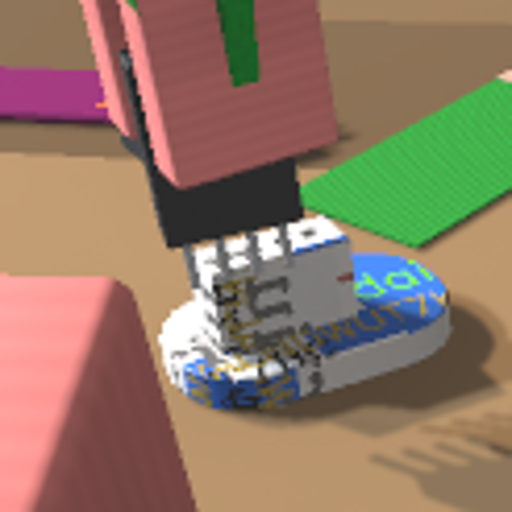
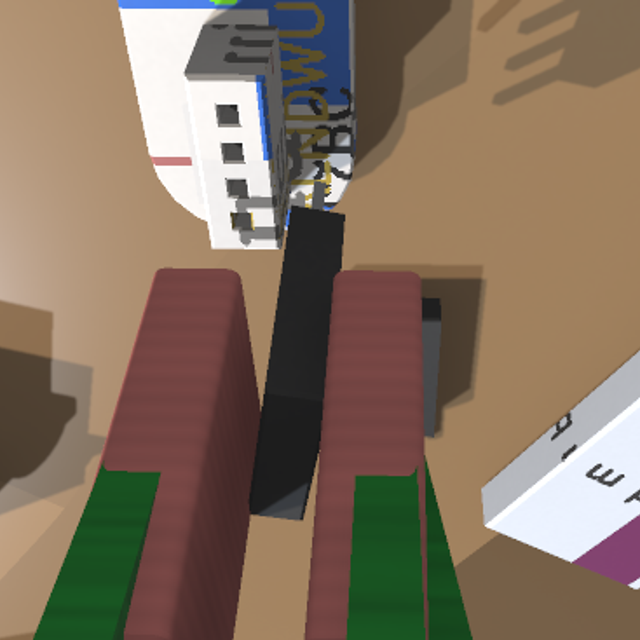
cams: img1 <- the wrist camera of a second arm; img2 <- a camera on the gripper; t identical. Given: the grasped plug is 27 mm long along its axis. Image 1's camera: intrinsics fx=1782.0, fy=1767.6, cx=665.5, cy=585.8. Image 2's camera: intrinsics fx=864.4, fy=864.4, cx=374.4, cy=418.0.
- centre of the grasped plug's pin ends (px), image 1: (243, 275)
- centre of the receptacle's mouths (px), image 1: (269, 244)
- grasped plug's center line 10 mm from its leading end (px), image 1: (226, 195)
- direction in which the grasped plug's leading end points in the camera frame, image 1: [0.02, 0.75, 0.66]
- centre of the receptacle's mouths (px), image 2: (235, 171)
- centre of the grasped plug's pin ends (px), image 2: (311, 233)
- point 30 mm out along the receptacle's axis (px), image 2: (174, 411)
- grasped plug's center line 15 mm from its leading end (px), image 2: (298, 346)
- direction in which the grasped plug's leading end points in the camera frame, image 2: [0.02, -0.75, 0.66]
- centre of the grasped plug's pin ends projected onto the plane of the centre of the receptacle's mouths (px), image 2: (312, 228)
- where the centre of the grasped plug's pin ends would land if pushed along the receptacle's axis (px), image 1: (244, 282)
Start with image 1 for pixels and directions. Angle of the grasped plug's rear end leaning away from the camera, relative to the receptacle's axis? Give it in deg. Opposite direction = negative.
-1
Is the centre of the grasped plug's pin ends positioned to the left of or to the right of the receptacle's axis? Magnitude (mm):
3.4 mm left
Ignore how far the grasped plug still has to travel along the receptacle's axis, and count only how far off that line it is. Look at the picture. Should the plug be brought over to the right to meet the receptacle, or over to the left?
right
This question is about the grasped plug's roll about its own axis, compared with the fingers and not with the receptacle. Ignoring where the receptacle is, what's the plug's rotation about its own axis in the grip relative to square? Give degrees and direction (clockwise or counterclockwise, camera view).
11° clockwise
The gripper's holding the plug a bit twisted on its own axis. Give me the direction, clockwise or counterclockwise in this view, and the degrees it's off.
Clockwise, 11°
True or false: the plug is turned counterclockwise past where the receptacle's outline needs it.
False
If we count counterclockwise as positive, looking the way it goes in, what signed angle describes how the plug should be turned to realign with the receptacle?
11°
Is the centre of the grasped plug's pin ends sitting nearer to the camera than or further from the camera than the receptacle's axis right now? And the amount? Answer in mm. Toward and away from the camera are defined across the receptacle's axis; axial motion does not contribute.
8.2 mm nearer
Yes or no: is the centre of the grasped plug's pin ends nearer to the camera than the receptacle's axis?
yes
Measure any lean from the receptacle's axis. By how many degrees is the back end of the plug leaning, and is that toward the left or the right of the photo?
3°, toward the left.
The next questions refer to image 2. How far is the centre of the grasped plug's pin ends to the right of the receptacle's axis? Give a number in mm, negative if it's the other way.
+7.8
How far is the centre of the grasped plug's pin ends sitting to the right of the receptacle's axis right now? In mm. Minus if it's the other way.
+7.8
